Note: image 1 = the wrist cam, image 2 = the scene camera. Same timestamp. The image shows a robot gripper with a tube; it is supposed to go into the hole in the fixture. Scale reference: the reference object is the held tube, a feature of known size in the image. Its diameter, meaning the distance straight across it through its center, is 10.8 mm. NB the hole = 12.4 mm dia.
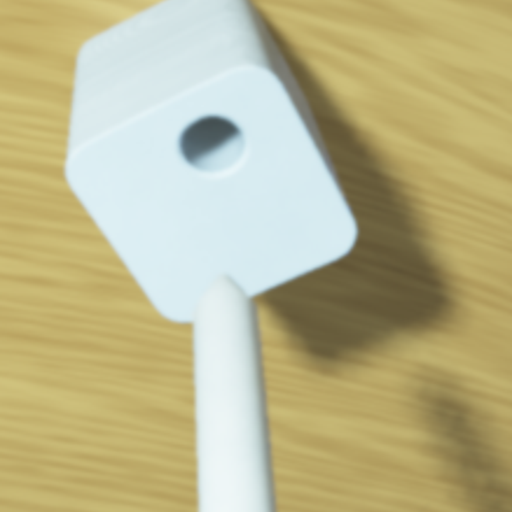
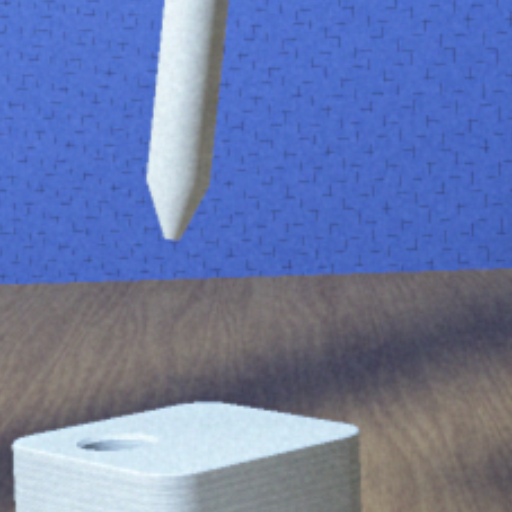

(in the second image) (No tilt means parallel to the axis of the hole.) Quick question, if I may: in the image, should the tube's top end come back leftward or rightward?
It should come back 7.9° leftward.
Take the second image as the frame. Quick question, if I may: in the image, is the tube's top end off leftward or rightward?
It is off 7.9° rightward.
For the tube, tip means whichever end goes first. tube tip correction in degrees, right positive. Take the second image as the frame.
7.9
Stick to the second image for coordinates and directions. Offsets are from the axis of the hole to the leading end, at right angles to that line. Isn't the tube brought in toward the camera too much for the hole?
No
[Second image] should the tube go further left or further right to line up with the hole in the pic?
further left
